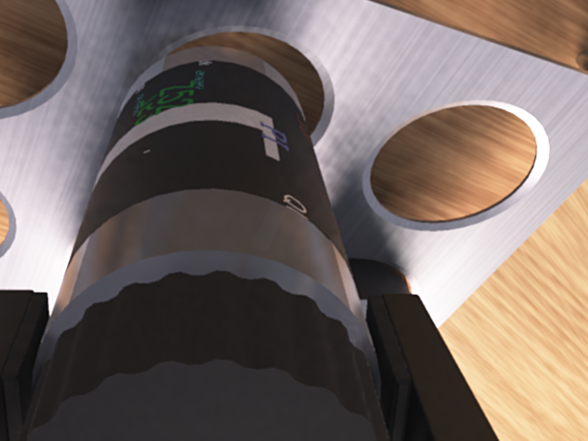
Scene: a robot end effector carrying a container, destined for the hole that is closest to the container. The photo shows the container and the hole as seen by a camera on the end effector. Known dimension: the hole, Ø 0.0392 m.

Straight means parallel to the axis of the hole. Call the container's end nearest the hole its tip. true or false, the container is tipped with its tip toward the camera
false
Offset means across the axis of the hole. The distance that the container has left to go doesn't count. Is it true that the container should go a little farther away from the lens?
Yes
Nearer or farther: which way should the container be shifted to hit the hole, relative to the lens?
Farther
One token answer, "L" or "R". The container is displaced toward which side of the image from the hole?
L
